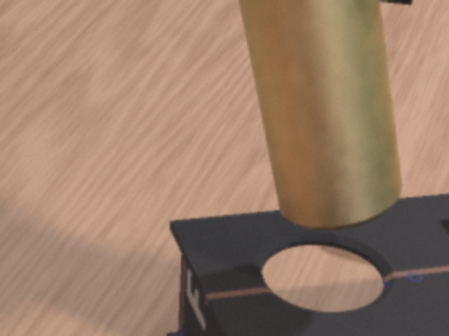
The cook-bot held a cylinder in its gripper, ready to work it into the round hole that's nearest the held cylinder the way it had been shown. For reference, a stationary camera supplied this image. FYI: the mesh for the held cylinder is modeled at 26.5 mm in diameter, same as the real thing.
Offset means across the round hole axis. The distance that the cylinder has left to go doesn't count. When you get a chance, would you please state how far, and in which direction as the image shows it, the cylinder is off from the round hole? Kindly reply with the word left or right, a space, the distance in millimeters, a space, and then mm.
right 2 mm

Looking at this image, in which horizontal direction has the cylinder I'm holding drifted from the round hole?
To the right.

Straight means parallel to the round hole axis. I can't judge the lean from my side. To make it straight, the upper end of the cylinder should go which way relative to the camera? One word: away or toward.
toward

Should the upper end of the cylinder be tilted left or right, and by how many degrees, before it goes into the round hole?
Right, 16 degrees

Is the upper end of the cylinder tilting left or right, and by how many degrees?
Left, 16 degrees

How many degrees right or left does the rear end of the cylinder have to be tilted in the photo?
16° right.
